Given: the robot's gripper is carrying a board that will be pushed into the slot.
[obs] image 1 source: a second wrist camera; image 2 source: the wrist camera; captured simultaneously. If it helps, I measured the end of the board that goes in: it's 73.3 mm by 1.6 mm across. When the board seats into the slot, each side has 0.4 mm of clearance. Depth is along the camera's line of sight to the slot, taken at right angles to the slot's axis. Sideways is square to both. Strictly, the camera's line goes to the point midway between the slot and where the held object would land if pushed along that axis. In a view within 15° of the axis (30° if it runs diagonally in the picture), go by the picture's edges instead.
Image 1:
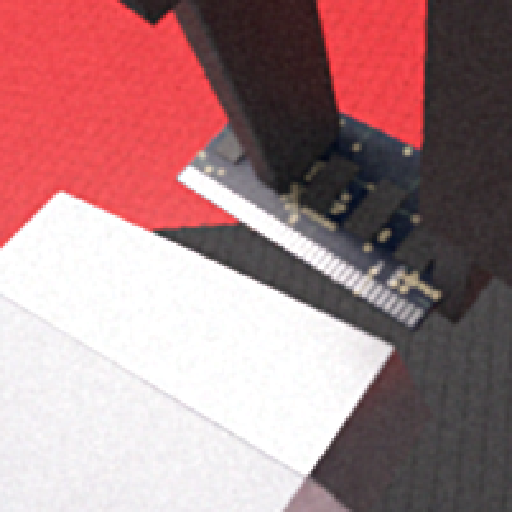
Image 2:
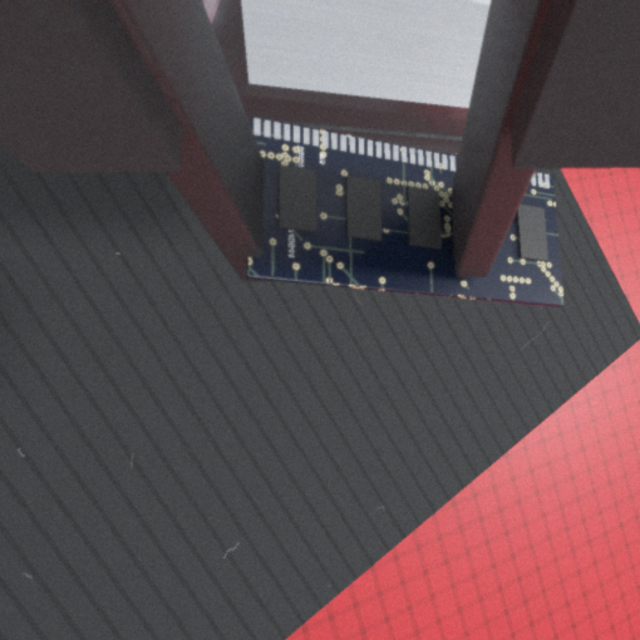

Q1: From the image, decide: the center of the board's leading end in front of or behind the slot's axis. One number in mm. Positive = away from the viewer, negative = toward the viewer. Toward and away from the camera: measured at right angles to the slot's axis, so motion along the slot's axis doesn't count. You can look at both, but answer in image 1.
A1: -16.4

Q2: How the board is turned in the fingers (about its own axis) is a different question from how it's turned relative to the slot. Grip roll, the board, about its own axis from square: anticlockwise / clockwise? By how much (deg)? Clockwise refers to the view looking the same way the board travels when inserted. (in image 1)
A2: Clockwise, 22°

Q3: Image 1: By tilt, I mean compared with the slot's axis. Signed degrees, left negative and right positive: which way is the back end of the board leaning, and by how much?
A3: +2°

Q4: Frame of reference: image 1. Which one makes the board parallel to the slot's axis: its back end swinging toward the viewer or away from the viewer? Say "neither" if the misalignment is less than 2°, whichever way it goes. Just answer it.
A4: Away

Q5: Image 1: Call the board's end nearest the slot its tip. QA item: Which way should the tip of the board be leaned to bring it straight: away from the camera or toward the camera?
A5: The tip should be leaned 9° toward the camera.

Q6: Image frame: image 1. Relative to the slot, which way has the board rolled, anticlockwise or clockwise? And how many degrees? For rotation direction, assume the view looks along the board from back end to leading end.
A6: Anticlockwise, 2°
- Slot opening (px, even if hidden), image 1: (263, 315)
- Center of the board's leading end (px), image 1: (282, 247)
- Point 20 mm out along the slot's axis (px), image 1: (315, 249)
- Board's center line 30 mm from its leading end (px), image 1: (372, 143)
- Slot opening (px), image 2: (406, 133)
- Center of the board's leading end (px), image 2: (416, 149)
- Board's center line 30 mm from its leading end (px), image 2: (421, 277)
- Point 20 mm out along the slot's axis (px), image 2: (415, 212)
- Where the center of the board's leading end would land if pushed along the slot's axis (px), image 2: (411, 105)
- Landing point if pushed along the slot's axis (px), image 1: (252, 284)
